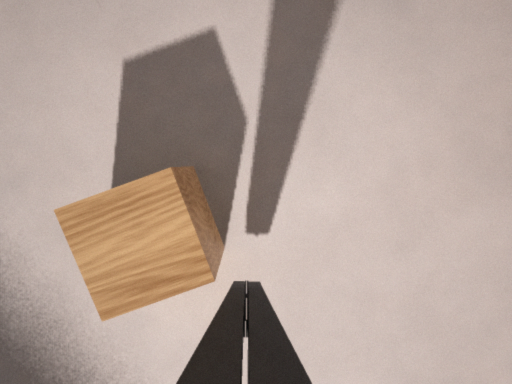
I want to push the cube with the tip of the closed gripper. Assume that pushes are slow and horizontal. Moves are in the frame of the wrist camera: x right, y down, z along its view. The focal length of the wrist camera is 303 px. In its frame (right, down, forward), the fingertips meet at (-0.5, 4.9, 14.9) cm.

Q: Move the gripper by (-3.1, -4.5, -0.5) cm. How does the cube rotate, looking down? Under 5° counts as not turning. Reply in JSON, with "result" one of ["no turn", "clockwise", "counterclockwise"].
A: {"result": "counterclockwise"}

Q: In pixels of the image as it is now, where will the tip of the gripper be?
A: (180, 199)

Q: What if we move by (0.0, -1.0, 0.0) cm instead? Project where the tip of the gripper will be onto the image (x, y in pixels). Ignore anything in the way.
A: (246, 271)
